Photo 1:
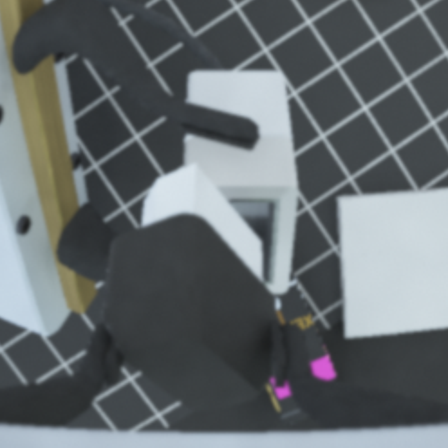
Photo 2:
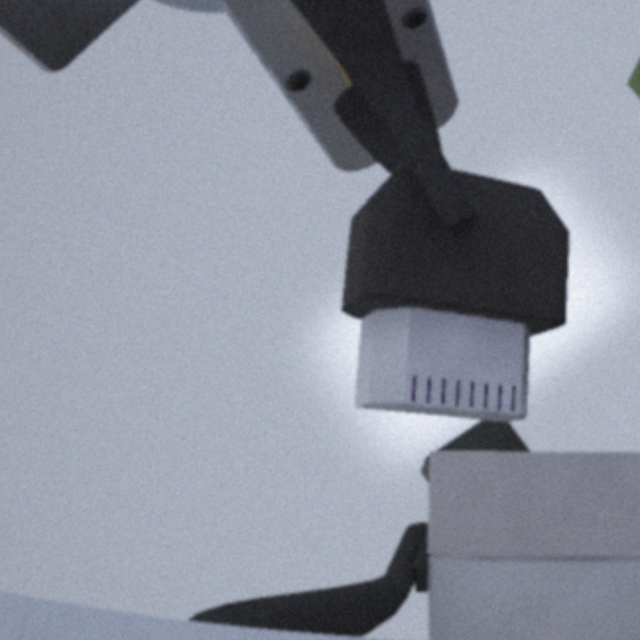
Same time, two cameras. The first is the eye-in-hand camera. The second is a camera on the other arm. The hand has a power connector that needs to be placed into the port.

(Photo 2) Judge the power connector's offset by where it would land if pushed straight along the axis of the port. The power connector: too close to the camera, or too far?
Too close

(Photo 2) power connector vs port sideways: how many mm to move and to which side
15 mm, right

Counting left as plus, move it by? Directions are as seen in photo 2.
-15 mm

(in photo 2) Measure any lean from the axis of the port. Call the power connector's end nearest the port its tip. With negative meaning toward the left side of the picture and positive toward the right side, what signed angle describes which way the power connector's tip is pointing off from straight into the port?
-2°

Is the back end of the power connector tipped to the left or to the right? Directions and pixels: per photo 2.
right

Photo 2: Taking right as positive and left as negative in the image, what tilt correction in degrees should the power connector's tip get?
2°
